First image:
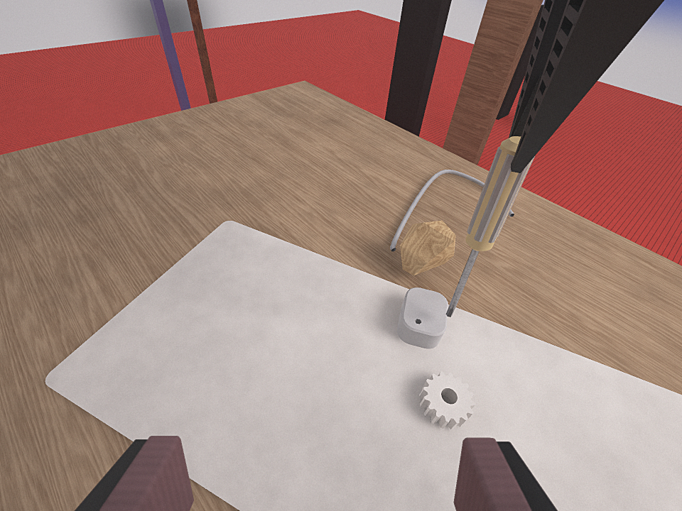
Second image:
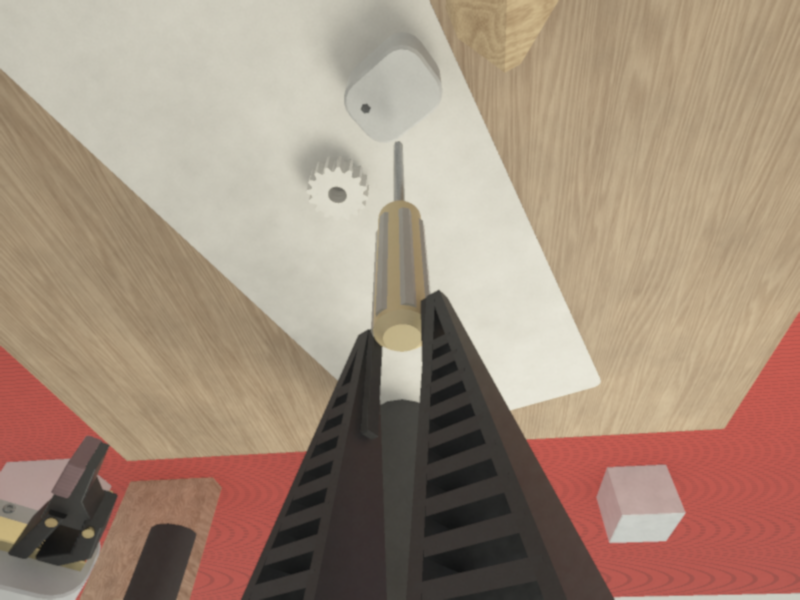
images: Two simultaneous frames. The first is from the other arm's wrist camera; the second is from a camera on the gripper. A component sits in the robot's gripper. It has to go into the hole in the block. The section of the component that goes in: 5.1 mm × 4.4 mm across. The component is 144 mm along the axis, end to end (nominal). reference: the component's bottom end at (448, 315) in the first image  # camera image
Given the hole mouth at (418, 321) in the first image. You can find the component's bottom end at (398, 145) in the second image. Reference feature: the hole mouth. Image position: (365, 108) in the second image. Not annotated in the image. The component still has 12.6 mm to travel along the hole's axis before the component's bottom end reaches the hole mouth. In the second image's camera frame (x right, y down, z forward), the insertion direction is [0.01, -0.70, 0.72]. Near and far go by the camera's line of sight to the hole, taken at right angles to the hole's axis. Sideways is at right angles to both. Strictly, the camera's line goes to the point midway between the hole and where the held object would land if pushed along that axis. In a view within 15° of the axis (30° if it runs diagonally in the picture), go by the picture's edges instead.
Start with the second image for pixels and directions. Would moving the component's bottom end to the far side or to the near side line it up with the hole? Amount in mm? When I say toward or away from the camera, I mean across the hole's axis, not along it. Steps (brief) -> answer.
The second image: leading end at (398, 145), hole at (365, 108)
The first image: leading end at (448, 315), hole at (418, 321)
Let g be the gap along the axis, d the offset away from the second image's camera, and s the offset to the right in the second image
s ≈ 18.7 mm
In the second image it looks 14.1 mm out along the axis: 0.39 g + 0.92 d - 0.08 s = 14.1
In the first image it looks 14.5 mm out along the axis: 0.6 g - 0.46 d + 0.66 s = 14.5
Solving: g = 12.5 mm, d = 11.6 mm
So: near side, 11.6 mm
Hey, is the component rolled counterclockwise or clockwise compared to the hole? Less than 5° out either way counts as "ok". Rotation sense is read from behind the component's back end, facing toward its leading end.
ok
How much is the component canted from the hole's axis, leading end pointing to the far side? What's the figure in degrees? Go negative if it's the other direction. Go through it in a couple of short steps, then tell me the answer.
Leading end at (398, 145)
50 mm back along its center line: (399, 189)
If it were straight, that would be at (396, 196)
The difference has a component of 7.1 px to the near side
At about 1.95 px/mm, that's 7.1 / 1.95 = 3.6 mm
Its back end leans asin(3.6 / 50) = 4° that way, so its leading end points to the far side
So: +4
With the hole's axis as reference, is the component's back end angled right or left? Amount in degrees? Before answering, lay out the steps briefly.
Leading end at (398, 145)
50 mm back along its center line: (399, 189)
If it were straight, that would be at (396, 196)
The difference has a component of 1.9 px right
At about 2.23 px/mm, that's 1.9 / 2.23 = 0.9 mm
Its back end leans asin(0.9 / 50) = 1° that way, so its leading end points left
So: right, 1°
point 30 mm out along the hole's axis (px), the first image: (427, 299)
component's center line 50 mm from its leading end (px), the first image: (467, 270)
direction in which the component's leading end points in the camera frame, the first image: [-0.04, 0.73, 0.68]
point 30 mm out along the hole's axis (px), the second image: (361, 134)
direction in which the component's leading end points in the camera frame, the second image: [-0.01, -0.64, 0.76]
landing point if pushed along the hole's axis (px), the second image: (398, 134)
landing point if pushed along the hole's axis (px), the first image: (444, 323)
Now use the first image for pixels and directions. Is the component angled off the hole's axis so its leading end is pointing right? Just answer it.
yes
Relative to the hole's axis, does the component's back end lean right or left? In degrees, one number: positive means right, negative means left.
-3
